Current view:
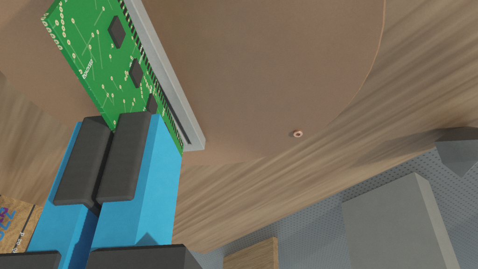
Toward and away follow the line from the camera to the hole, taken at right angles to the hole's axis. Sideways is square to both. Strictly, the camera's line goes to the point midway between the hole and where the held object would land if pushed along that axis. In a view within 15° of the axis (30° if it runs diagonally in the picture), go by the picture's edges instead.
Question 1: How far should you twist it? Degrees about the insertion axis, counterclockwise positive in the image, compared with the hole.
+4

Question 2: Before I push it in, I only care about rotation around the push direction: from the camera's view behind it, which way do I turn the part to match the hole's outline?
Counterclockwise

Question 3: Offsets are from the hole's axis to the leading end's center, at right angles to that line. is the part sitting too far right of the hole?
no

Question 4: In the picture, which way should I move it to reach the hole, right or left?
right

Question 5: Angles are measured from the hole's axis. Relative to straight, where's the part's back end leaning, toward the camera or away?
It's leaning toward the camera.

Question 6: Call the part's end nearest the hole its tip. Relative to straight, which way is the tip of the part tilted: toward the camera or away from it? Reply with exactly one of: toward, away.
away

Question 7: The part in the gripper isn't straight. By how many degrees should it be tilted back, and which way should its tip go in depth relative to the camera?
3°, tip toward the camera

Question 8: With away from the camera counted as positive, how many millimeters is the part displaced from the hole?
-11.5 mm

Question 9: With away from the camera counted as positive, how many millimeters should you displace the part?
11.5 mm

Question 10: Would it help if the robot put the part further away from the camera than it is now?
Yes
